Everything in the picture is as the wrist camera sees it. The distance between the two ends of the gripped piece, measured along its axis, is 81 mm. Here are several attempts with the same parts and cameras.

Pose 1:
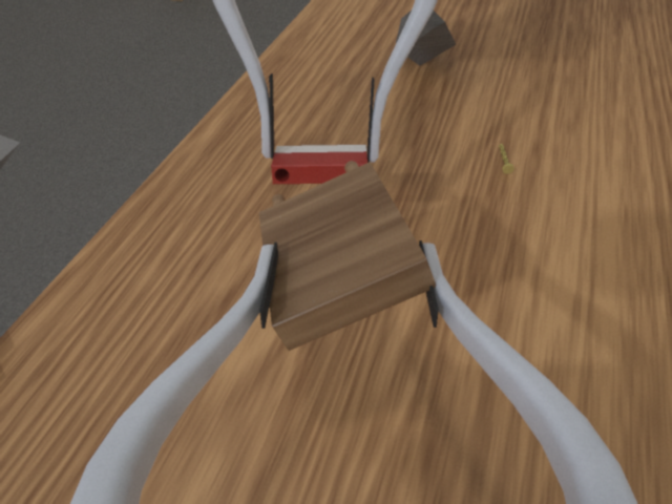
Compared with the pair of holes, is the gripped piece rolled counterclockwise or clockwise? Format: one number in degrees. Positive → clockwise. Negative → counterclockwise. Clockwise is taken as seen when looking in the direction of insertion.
-20.9
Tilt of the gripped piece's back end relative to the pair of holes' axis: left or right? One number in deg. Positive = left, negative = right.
-10.9
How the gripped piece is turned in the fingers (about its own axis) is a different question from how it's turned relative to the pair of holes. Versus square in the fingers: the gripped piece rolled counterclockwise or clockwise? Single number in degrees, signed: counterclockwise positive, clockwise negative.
20.9

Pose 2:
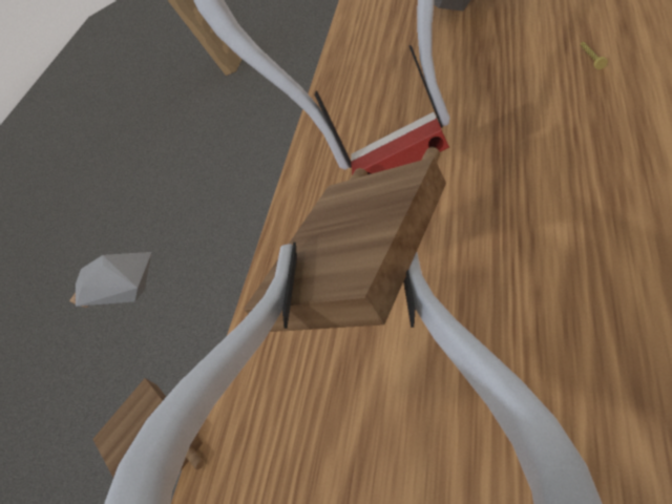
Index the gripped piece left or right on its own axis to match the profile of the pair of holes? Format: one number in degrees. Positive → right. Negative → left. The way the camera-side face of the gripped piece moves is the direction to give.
0.1
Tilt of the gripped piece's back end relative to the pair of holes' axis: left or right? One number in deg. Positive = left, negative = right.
24.5
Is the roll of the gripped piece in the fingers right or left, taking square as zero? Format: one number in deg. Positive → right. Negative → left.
-30.3

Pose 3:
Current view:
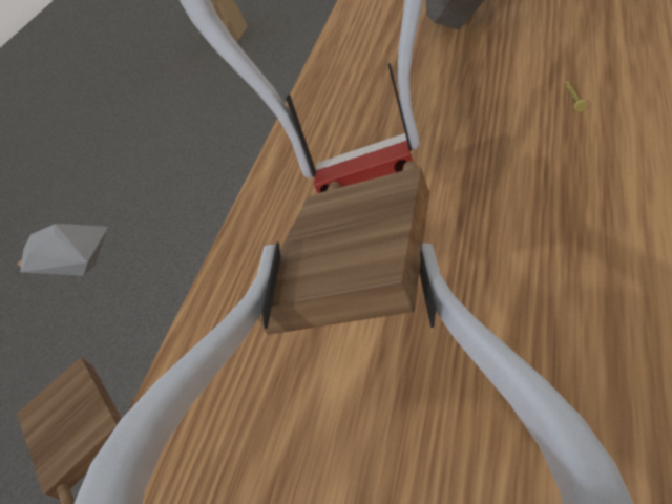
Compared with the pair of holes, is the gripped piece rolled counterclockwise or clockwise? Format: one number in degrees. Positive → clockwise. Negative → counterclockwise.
-1.0
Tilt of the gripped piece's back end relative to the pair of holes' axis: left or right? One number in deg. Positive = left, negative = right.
9.3
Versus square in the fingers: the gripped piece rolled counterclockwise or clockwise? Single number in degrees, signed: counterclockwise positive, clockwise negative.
20.8

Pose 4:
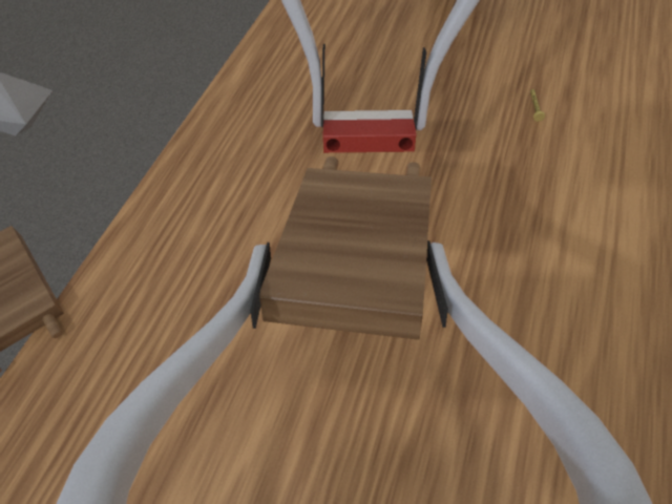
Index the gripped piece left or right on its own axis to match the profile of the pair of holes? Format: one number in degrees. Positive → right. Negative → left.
0.0
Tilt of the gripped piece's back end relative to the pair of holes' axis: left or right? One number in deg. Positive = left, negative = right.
9.0
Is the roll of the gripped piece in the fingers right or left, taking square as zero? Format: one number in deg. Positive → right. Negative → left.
0.0

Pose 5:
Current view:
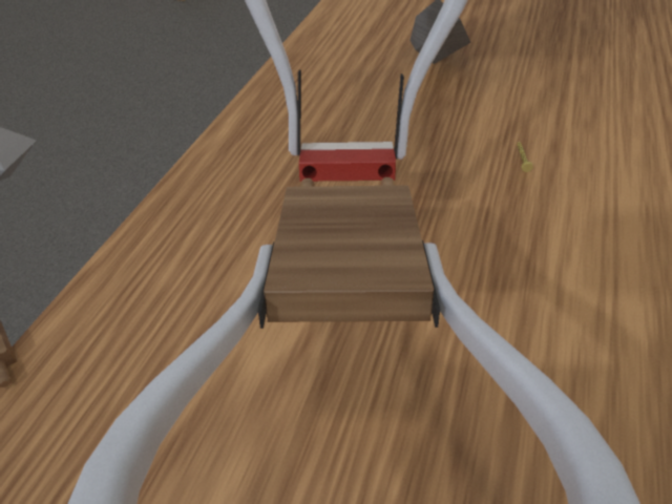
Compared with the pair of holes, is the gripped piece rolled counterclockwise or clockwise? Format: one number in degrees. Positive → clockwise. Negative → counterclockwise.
0.0
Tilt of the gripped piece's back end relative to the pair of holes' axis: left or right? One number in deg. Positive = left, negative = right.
0.0
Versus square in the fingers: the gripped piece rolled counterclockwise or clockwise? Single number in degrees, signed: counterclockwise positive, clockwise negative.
0.0

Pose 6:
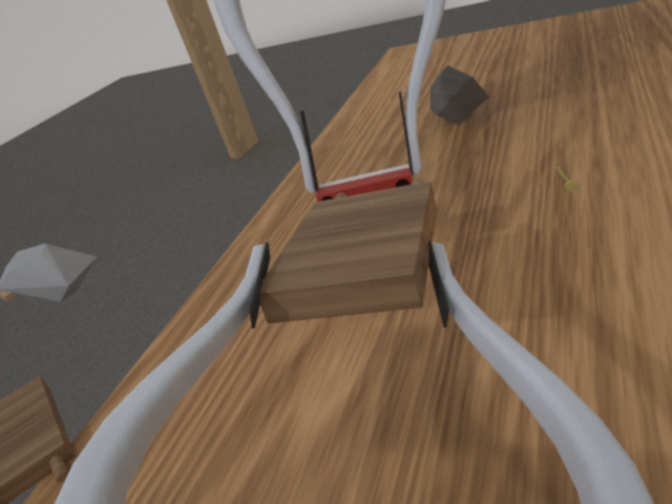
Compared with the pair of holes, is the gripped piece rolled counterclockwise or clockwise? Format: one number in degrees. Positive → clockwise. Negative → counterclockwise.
-0.7
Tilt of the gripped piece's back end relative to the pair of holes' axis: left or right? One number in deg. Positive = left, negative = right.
8.8
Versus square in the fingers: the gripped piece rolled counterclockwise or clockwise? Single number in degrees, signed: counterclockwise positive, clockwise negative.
14.8

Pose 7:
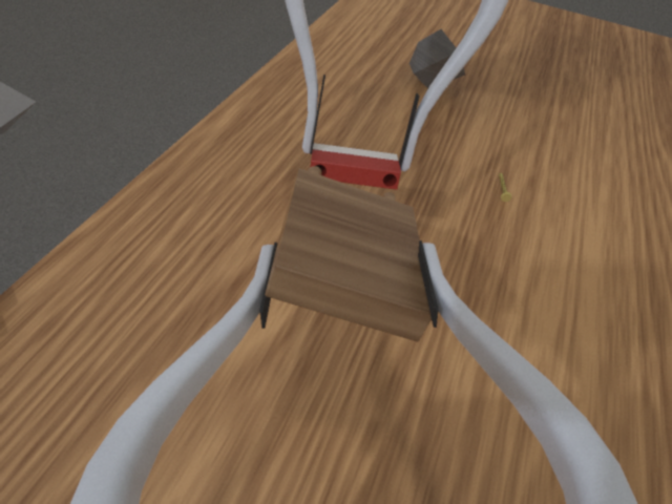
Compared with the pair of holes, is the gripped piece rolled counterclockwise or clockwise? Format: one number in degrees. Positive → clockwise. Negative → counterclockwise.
11.8
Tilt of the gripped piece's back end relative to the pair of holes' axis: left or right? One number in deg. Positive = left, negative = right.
1.4
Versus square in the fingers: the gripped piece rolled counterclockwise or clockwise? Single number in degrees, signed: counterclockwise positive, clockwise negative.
-20.8

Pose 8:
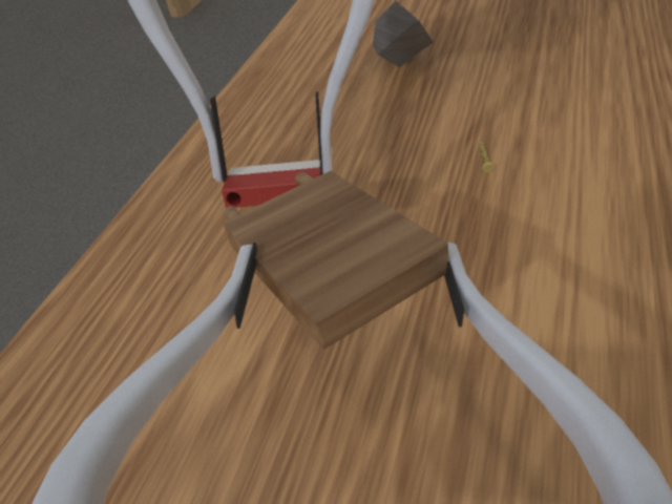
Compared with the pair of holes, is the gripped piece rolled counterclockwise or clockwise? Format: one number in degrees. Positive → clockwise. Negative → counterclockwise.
-6.6
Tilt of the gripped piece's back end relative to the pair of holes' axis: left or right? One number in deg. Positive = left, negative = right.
-30.4
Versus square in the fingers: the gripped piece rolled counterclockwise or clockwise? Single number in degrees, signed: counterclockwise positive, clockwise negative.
11.7
